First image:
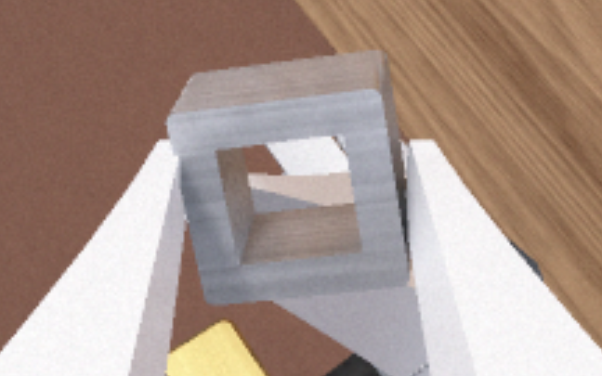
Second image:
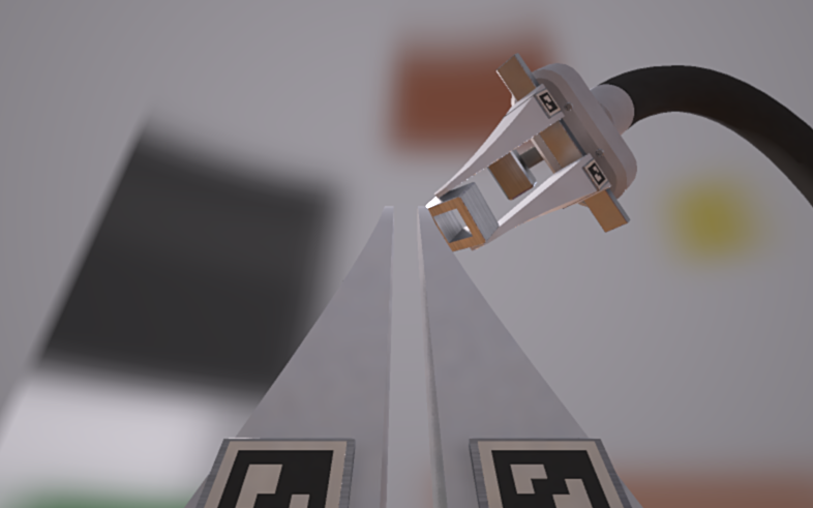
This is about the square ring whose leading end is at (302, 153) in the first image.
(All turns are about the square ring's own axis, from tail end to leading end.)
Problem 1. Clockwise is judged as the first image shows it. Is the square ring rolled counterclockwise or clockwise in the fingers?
counterclockwise
